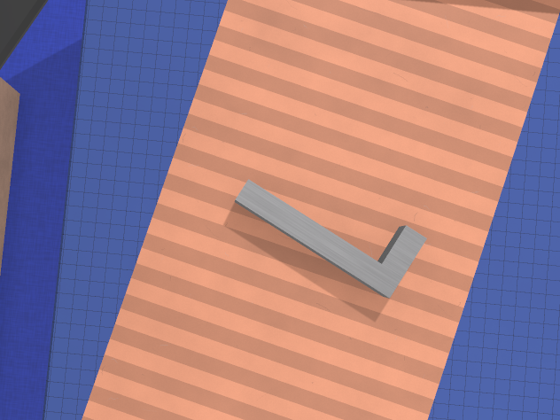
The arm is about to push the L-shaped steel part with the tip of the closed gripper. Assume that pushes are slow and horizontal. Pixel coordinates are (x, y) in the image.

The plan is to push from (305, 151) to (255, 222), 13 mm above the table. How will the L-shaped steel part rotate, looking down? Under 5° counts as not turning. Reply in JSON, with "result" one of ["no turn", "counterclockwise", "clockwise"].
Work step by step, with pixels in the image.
In the image, it goes mostly down.
The center of mass is at (333, 241).
The push's line passes left of the center of mass.
Pushing down, left of the center of mass, turns it counterclockwise.
Answer: {"result": "counterclockwise"}
